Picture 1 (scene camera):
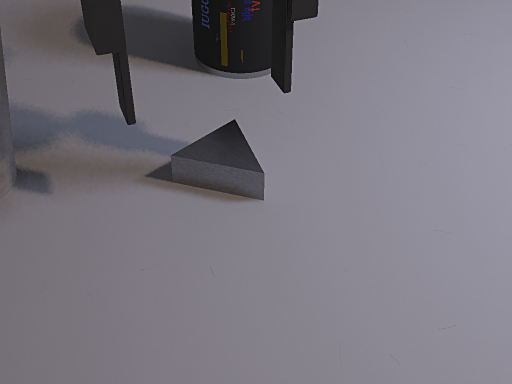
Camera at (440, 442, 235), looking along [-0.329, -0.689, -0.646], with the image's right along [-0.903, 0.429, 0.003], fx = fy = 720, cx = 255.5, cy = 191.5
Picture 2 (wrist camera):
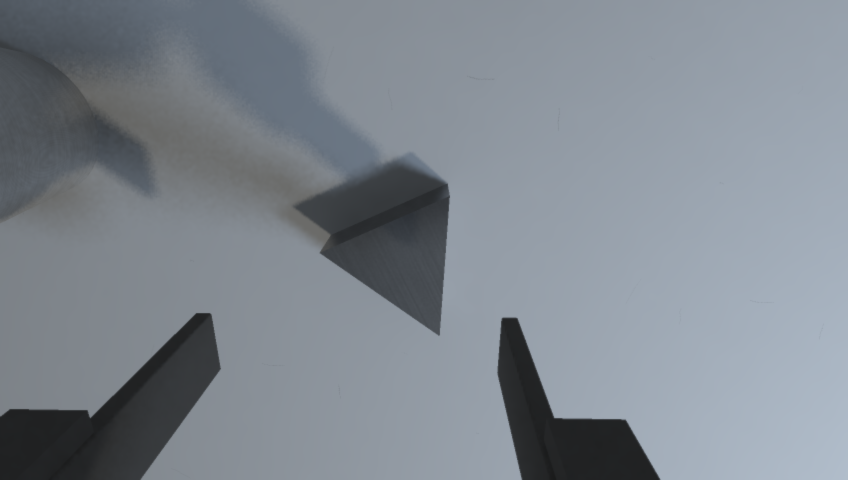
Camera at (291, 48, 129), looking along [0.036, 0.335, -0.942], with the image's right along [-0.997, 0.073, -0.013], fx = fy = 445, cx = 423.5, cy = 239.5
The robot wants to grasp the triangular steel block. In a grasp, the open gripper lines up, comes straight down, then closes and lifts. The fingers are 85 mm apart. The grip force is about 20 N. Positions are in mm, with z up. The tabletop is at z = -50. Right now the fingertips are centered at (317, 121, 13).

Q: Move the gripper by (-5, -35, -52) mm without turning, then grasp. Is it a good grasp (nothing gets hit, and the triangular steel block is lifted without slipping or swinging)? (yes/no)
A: no

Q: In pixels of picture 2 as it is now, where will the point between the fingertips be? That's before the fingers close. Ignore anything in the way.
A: (379, 188)

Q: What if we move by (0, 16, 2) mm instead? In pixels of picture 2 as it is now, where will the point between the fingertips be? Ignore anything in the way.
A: (363, 390)

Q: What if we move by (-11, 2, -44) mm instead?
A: (403, 283)

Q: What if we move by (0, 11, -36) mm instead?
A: (375, 314)

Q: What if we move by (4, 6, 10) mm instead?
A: (341, 382)
